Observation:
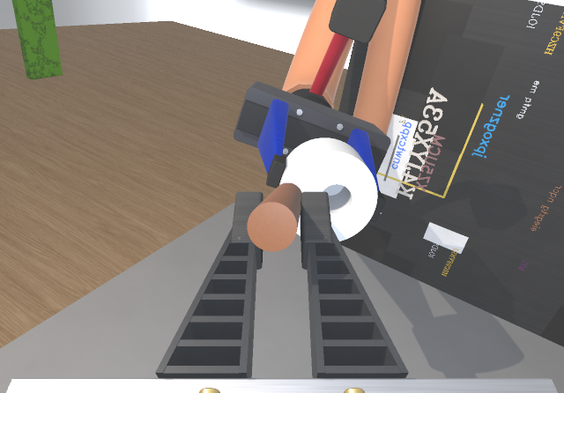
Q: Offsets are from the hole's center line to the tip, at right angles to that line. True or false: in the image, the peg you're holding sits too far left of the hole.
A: True
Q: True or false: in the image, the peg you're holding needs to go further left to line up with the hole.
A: False
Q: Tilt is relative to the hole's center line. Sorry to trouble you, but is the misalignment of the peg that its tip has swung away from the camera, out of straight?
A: Yes
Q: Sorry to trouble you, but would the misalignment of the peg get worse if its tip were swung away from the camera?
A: Yes
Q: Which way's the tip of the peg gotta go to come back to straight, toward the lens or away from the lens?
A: Toward
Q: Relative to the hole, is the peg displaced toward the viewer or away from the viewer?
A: Toward the viewer
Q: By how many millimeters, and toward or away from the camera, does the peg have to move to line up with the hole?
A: 9.3 mm away from the camera.
